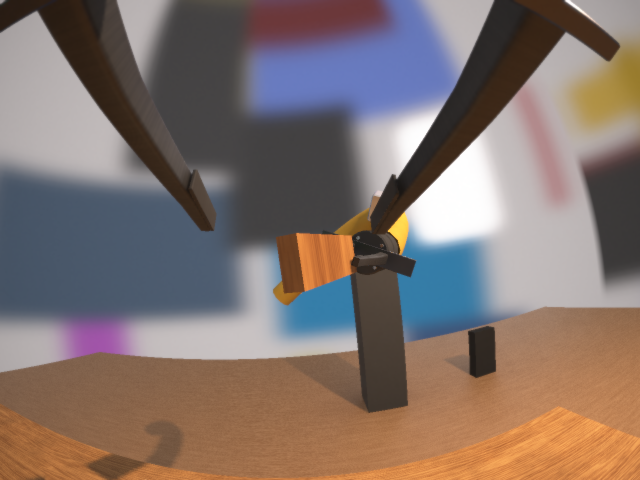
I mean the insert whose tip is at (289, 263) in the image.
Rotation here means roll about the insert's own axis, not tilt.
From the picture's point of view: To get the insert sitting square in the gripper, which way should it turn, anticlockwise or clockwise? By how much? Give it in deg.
clockwise, 27°
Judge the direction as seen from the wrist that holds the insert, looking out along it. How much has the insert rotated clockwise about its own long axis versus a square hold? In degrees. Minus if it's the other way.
27
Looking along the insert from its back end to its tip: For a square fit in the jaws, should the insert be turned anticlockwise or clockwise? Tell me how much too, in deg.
anticlockwise, 27°
